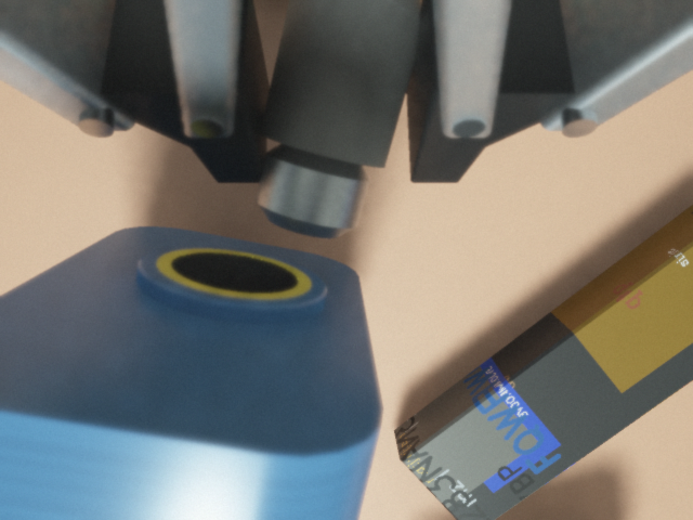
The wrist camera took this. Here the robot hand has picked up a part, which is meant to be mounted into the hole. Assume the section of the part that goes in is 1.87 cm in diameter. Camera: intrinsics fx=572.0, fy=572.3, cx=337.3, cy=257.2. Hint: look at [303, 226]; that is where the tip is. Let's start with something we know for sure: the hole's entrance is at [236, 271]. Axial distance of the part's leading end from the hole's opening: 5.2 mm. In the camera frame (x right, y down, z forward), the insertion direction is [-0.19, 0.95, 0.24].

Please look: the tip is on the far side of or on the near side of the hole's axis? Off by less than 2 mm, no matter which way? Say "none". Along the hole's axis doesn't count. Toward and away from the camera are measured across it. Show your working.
Tip at [303, 226], hole at [236, 271]
Gap along the axis ≈ 5.2 mm
Pushed straight in, it lands at [298, 253]
Its miss has a component of 27.6 px to the far side
Scale that way ≈ 1.61 px/mm
Offset = 27.6 / 1.61 = 17.1 mm
=> far side
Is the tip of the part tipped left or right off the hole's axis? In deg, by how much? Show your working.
Tip at [303, 226]
30 mm back along its center line: [346, 56]
If it were straight, that would be at [335, 53]
The difference has a component of 11.7 px right
At about 5.98 px/mm, that's 11.7 / 5.98 = 2.0 mm
Its rear end leans asin(2.0 / 30) = 4° that way, so its tip points left
=> 4° left
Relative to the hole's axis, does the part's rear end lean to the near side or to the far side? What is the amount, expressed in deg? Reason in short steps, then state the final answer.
If it were straight, the part would be seen about 79° from end-on
It's seen about 78° from end-on
Its rear end leans 79 - 78 = 1° to the near side, so its tip points to the far side
=> 1° to the near side
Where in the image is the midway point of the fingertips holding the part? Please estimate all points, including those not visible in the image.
[337, 131]
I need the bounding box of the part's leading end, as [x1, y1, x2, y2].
[267, 215, 338, 238]
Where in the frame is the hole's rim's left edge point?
[172, 260]
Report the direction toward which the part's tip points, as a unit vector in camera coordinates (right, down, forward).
[-0.26, 0.94, 0.24]
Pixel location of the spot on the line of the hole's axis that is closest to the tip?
[241, 238]
